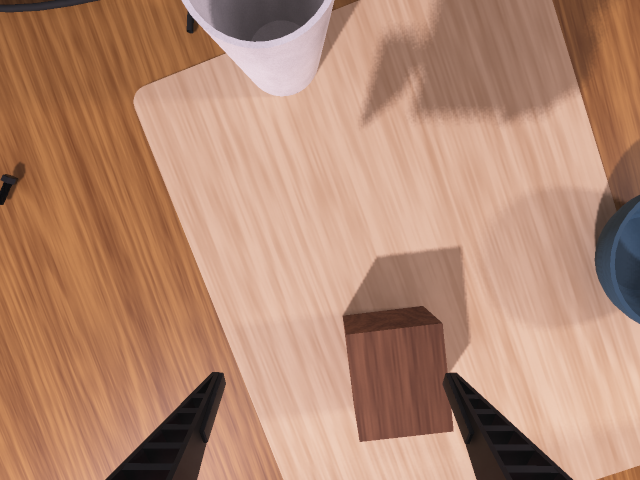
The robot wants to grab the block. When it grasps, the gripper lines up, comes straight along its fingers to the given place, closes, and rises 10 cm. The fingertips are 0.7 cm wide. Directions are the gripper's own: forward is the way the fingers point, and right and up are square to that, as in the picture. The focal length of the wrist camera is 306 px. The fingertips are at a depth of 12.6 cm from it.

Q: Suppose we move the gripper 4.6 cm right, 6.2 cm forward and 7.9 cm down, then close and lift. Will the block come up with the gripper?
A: Yes
